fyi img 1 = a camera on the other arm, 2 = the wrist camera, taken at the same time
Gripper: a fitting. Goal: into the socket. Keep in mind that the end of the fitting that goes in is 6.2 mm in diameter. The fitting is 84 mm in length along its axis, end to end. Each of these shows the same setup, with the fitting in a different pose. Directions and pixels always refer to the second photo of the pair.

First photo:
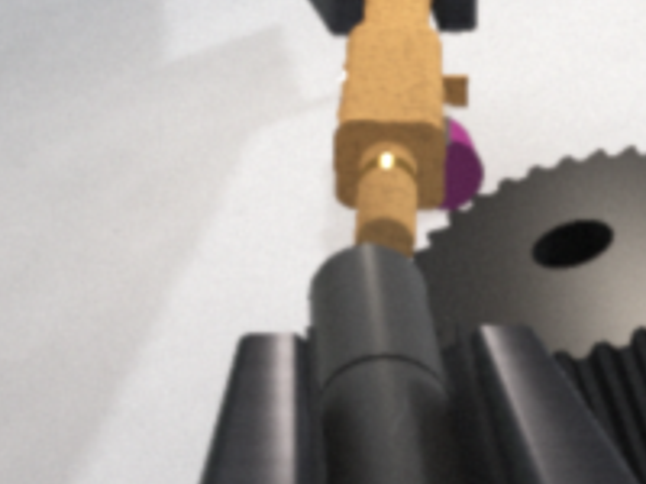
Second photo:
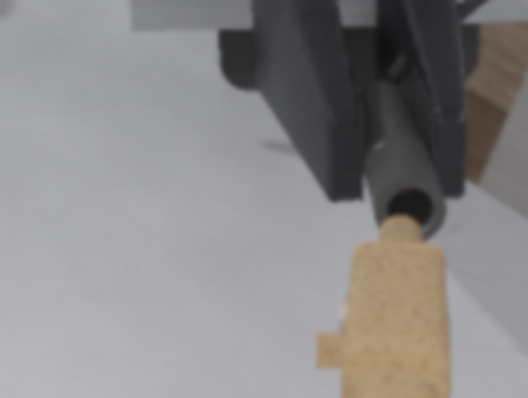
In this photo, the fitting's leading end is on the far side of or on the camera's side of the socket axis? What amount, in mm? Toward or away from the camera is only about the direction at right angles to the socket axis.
camera's side, 0.8 mm
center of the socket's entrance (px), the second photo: (410, 211)

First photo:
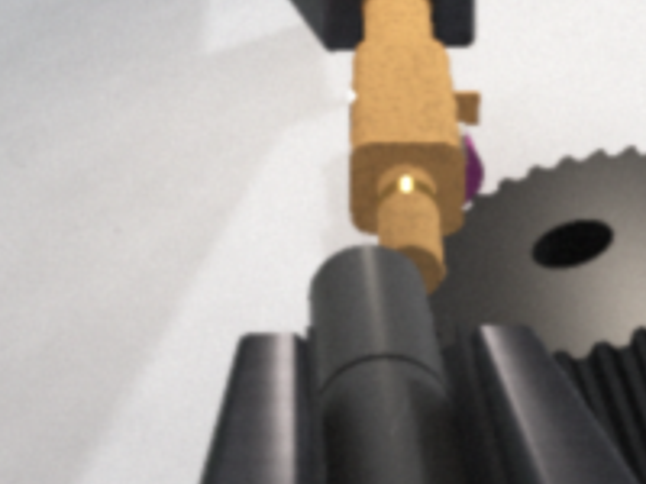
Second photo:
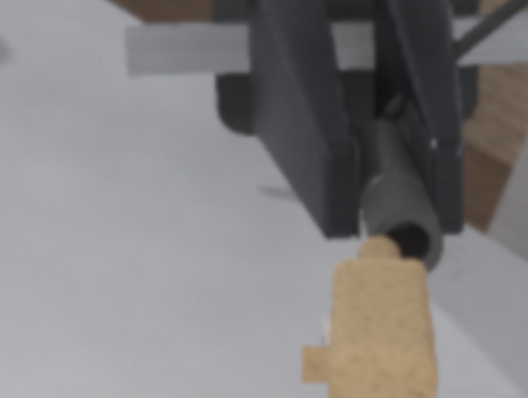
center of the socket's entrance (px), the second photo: (407, 246)

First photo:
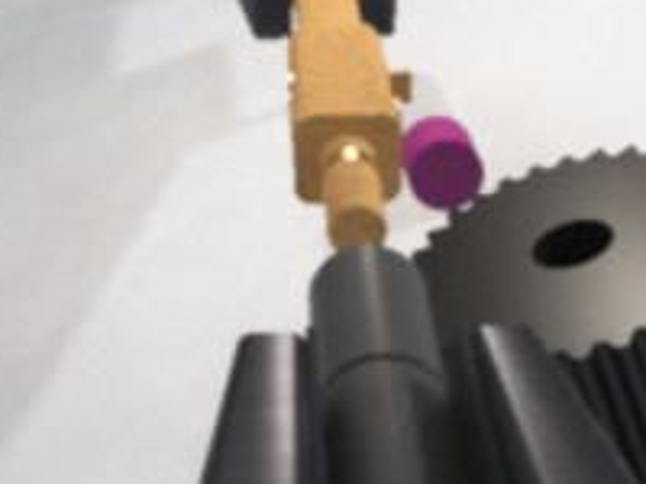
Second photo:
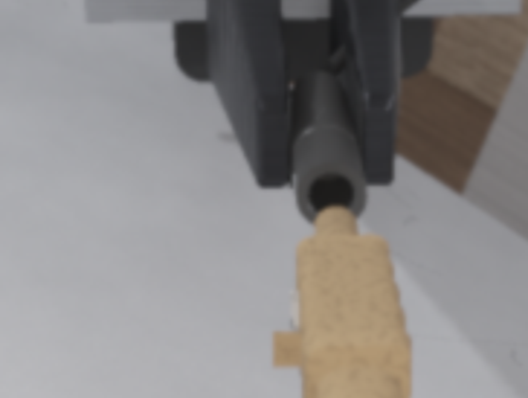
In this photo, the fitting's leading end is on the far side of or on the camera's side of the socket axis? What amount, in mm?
0.0 mm
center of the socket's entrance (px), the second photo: (331, 196)

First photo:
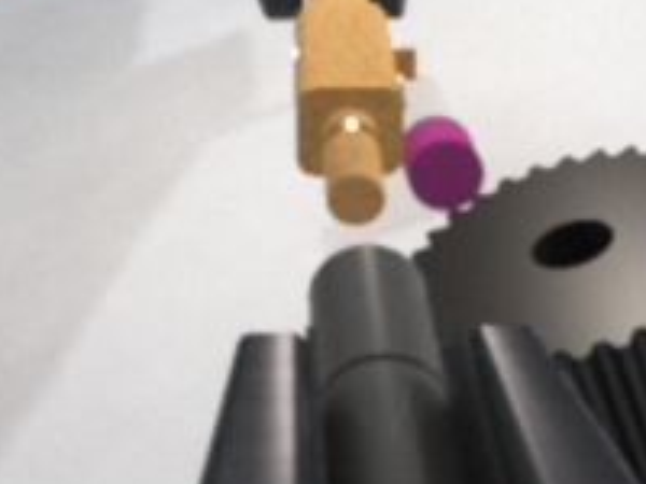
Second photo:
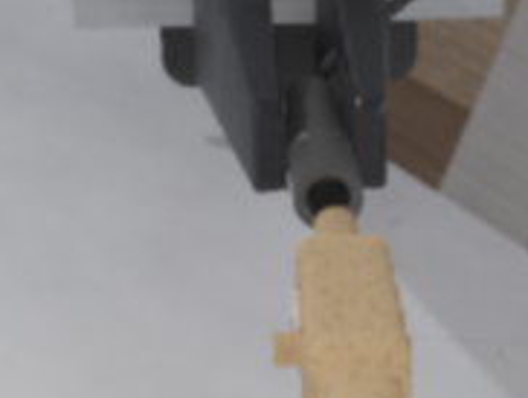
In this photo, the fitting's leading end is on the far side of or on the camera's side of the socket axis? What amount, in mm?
camera's side, 1.8 mm
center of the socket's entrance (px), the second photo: (328, 199)
